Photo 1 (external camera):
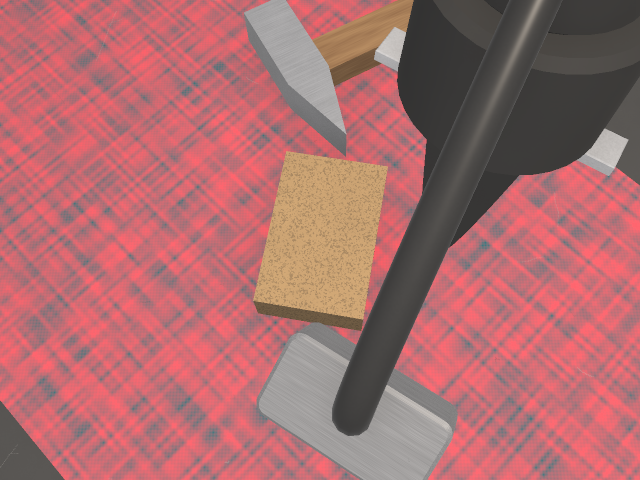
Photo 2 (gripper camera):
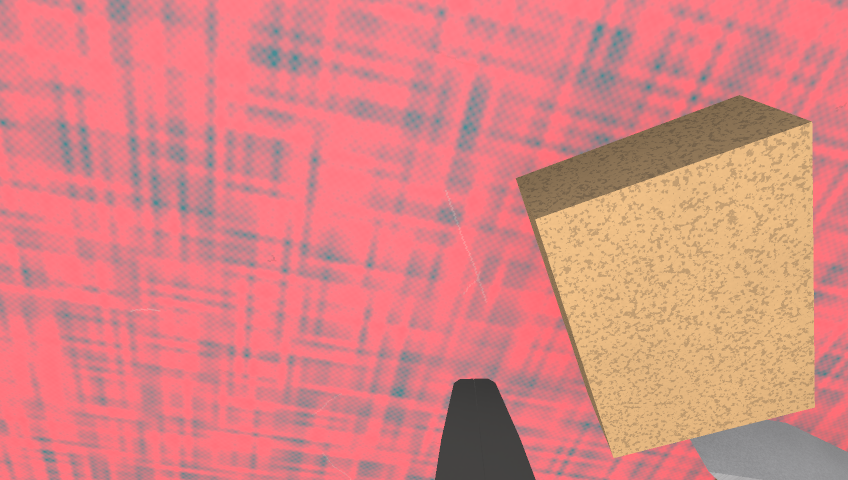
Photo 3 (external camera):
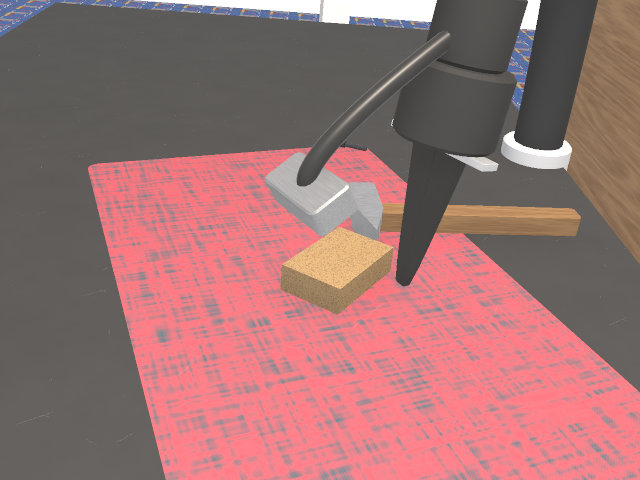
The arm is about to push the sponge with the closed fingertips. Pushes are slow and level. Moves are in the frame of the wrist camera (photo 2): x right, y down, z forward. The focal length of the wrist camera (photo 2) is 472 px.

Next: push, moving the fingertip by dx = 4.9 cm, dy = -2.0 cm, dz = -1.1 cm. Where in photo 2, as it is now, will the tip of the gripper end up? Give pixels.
[651, 322]

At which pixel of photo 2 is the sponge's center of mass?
[669, 296]

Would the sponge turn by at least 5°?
No

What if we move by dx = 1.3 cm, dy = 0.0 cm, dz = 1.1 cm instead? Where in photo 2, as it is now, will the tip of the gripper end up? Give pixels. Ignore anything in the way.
[510, 372]

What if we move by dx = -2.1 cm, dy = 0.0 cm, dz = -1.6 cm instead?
[400, 401]

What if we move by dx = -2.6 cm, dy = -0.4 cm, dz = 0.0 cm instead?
[387, 369]
